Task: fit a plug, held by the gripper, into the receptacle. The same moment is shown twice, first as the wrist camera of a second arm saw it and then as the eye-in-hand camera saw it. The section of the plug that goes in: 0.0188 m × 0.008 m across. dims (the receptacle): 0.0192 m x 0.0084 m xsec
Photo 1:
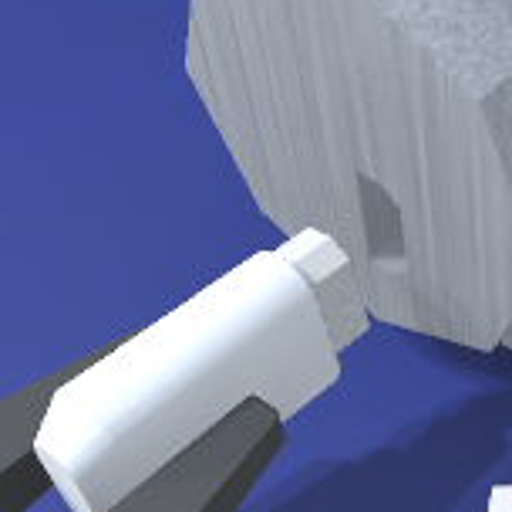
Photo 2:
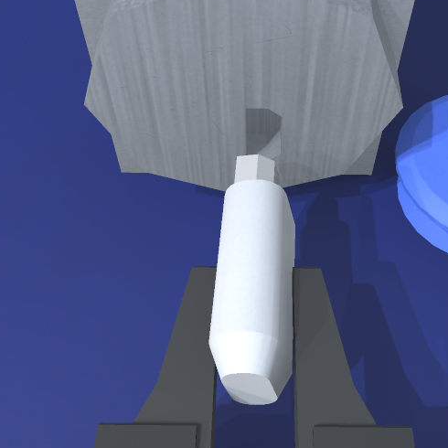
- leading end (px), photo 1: (343, 284)
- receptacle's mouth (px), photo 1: (383, 228)
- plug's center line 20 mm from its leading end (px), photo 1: (241, 359)
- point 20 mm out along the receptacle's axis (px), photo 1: (290, 307)
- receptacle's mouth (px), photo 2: (263, 136)
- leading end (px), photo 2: (263, 180)
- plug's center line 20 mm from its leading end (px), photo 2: (258, 253)
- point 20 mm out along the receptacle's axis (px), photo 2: (263, 207)
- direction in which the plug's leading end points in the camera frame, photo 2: [0.06, -0.78, 0.62]
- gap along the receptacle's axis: 9.6 mm
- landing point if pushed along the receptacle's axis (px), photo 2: (263, 147)
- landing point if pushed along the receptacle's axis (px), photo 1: (385, 248)

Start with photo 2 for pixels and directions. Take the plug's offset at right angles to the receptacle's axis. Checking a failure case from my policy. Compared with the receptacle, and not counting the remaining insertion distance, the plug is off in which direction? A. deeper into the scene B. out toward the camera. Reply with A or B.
A

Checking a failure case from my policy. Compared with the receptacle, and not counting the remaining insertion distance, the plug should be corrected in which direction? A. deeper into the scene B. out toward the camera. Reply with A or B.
B

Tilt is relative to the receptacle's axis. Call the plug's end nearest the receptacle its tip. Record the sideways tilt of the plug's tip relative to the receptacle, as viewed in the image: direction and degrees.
Right, 3°

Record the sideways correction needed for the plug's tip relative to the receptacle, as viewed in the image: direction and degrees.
Left, 3°

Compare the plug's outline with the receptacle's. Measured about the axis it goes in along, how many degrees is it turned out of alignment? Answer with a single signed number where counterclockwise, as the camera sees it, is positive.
+12 degrees

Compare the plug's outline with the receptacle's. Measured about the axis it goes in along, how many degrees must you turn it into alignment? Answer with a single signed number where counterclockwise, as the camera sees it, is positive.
-12 degrees

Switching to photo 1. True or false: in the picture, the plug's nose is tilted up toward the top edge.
False

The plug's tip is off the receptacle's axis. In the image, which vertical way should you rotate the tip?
Up
